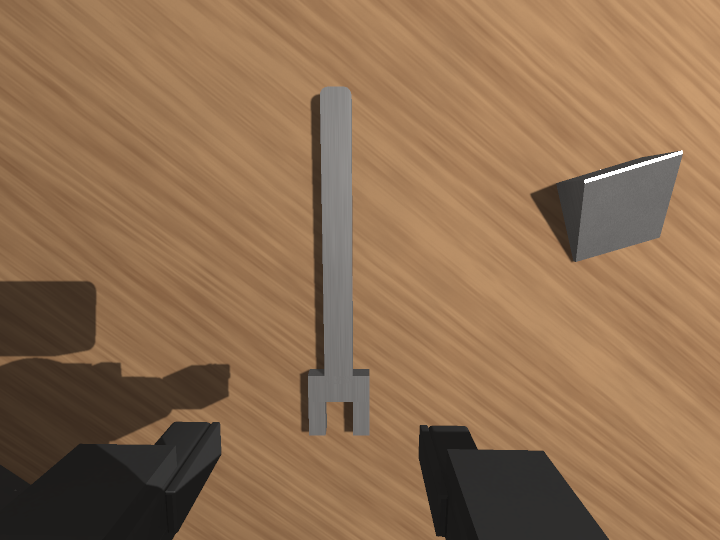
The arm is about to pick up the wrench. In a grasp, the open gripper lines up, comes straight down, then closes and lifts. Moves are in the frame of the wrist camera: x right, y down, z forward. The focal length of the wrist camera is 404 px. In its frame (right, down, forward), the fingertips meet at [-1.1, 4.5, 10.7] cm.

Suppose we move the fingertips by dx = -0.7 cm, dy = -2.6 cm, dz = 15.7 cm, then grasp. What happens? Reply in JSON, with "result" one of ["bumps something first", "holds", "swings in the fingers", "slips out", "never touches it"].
{"result": "never touches it"}
